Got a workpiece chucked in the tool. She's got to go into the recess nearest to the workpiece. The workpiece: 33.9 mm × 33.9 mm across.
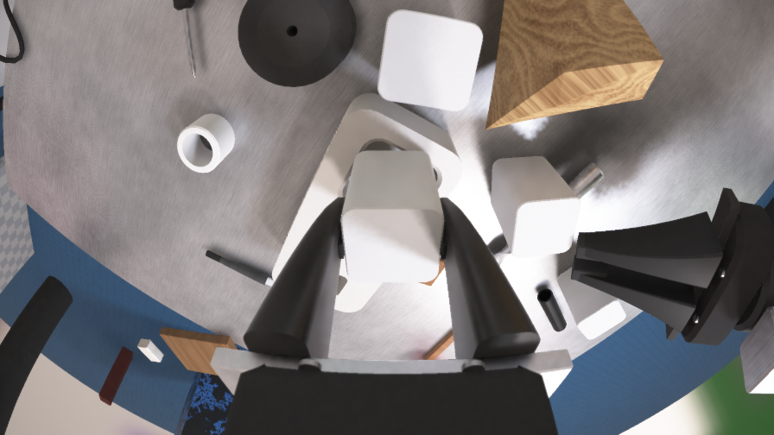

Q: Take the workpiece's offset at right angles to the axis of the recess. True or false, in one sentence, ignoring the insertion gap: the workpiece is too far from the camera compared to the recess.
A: False, it is not too far from the camera.

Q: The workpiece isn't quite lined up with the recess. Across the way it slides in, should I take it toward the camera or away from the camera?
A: away

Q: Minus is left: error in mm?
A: 1.6 mm

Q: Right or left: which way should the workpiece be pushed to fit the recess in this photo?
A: It should be pushed to the left.

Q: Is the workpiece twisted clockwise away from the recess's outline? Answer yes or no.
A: No

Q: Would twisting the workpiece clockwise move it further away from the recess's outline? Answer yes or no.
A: No
